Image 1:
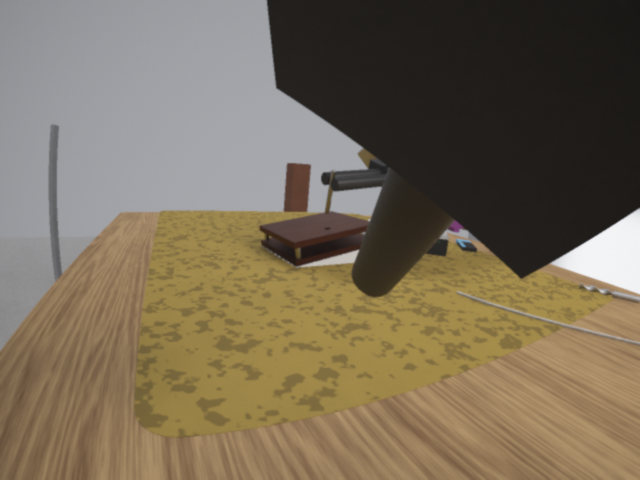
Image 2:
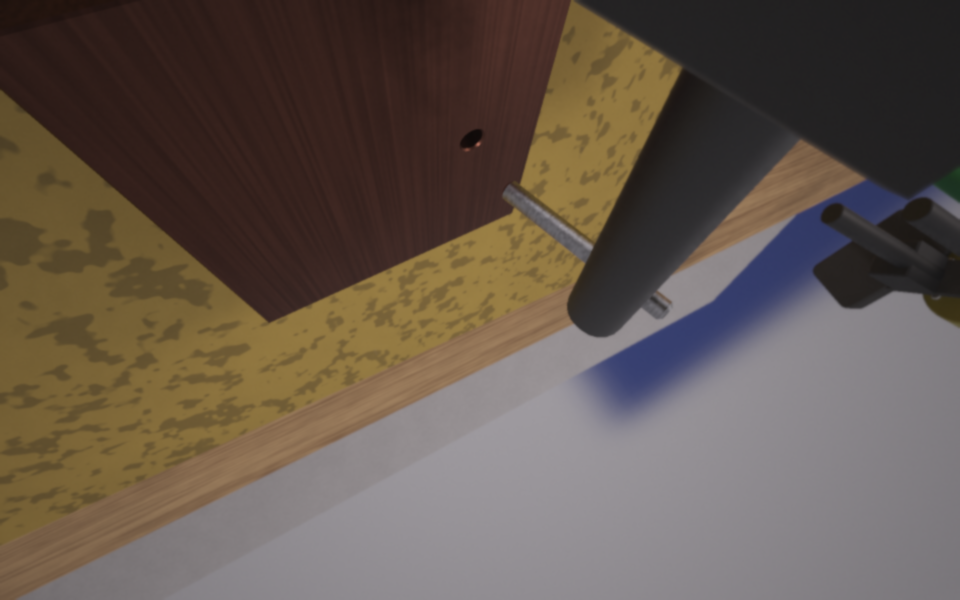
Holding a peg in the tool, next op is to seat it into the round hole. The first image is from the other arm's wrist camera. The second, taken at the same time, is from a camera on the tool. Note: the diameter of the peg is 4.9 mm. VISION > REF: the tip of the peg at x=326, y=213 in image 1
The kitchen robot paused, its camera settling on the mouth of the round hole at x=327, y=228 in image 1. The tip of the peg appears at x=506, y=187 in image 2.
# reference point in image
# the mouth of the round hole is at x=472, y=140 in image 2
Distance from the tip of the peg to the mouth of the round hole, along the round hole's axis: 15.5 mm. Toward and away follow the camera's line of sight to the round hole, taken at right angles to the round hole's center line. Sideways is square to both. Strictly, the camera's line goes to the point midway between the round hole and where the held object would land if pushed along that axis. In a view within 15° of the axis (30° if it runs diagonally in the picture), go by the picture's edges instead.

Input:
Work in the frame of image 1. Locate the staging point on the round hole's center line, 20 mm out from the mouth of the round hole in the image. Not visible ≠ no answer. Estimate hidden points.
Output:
x=326, y=208
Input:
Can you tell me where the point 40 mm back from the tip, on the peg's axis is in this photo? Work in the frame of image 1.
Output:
x=333, y=175
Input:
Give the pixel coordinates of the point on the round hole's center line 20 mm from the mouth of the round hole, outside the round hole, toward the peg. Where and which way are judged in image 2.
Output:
x=514, y=203
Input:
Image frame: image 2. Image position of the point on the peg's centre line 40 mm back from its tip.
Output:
x=646, y=297
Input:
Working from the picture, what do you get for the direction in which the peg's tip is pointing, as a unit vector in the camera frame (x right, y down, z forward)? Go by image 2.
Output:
[-0.73, -0.64, 0.25]
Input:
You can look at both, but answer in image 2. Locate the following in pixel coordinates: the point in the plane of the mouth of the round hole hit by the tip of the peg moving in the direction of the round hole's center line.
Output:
x=474, y=139
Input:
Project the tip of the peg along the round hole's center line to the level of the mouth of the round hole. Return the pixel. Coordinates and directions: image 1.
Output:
x=327, y=228
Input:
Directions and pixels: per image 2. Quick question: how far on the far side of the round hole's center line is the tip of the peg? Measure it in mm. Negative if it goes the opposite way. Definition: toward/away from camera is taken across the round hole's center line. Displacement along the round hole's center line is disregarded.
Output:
0.3
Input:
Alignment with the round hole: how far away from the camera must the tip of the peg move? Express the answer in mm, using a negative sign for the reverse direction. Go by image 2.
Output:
-0.3
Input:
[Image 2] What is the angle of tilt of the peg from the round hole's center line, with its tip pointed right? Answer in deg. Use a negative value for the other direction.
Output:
-17
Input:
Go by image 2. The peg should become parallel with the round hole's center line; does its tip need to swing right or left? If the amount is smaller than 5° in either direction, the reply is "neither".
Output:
right
